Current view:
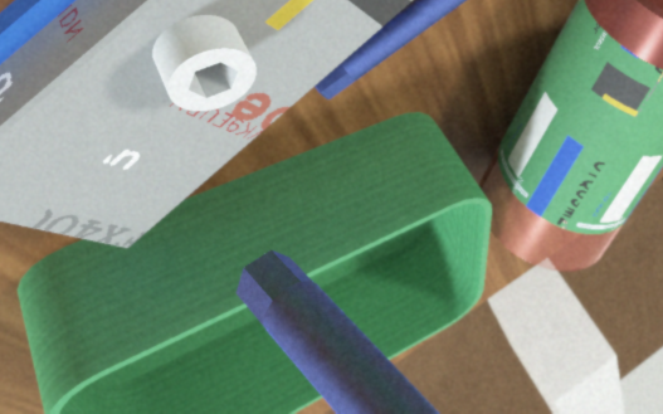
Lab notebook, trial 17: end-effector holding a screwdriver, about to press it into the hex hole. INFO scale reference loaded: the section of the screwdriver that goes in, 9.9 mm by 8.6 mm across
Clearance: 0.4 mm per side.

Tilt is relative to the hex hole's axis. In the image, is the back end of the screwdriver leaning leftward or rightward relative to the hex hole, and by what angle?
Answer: Rightward, 12.3°

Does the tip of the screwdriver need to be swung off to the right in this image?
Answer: Yes.

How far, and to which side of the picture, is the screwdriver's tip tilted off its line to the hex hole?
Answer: 12.3° to the left

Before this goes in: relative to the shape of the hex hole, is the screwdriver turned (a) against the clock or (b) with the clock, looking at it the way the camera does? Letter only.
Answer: b

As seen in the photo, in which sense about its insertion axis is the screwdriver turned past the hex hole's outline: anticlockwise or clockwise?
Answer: clockwise

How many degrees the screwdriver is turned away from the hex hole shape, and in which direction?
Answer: 3.8° clockwise

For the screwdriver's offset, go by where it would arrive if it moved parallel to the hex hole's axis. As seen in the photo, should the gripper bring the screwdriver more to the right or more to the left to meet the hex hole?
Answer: It should bring it more to the right.

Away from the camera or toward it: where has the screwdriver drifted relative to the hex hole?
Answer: Toward it

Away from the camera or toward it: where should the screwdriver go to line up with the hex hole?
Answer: Away from it

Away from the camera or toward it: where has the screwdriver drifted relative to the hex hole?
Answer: Toward it

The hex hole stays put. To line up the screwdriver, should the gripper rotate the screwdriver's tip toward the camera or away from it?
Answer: Rotate the tip 10.8° toward the camera.

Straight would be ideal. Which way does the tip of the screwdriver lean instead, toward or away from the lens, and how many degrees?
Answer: Away from the lens, 10.8°

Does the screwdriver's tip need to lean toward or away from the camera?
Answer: It needs to lean toward the camera.
